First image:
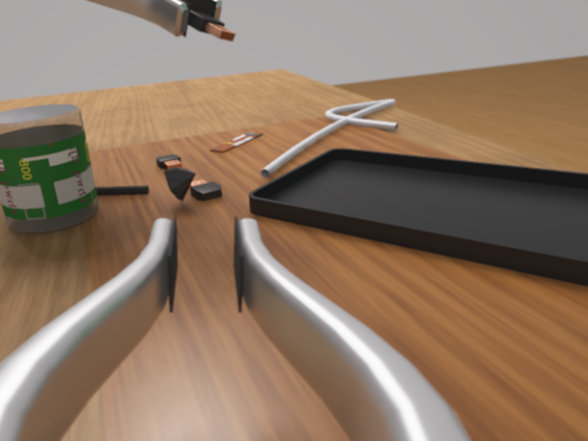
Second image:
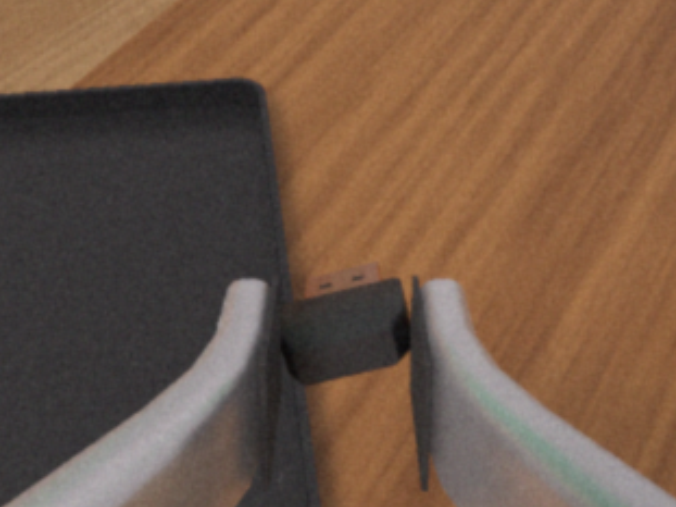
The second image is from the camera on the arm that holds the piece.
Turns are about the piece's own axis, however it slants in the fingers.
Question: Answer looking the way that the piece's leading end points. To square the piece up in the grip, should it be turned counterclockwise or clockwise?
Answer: clockwise
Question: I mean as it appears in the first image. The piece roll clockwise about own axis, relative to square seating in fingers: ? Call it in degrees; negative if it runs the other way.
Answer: 14
